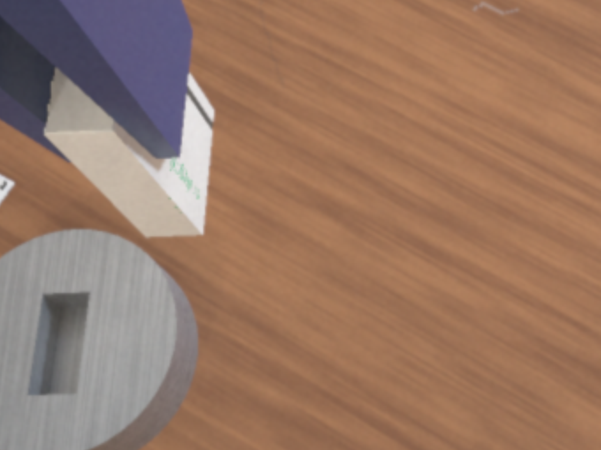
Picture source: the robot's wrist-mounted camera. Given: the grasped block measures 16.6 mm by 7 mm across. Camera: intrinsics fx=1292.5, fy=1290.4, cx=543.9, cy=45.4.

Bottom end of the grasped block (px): (181, 172)
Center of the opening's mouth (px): (59, 342)
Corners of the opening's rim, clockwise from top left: (42, 293), (90, 292), (76, 393), (27, 395)
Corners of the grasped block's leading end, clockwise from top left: (160, 113), (214, 111), (203, 235), (146, 237)
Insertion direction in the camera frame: [0.03, 0.44, 0.90]
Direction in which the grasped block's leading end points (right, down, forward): [0.03, 0.44, 0.90]
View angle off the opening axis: 25.3 deg
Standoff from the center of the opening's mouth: 79 mm
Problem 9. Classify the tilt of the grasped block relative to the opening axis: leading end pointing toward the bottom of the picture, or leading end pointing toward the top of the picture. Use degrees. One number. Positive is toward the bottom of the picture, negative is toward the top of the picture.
0.0
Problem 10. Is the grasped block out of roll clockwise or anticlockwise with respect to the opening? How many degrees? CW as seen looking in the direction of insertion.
0.2 deg anticlockwise
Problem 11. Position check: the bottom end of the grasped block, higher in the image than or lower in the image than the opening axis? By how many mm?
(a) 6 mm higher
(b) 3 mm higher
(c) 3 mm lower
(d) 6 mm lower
b
